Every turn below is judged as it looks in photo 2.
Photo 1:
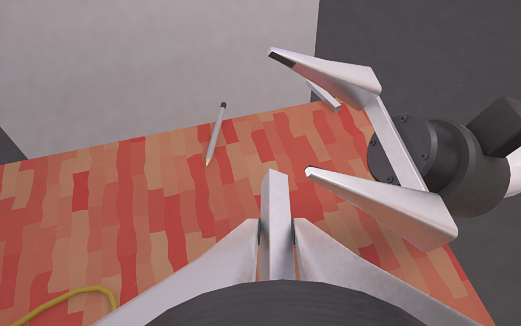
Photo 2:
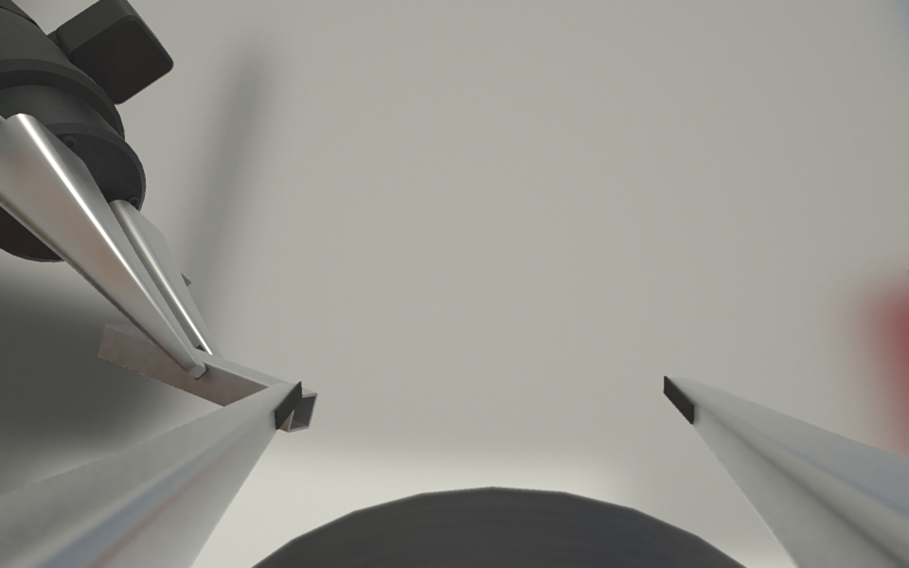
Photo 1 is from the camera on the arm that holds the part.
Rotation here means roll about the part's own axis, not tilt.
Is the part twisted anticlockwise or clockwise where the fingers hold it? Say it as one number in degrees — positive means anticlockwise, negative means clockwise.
25

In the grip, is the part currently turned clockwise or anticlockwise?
anticlockwise
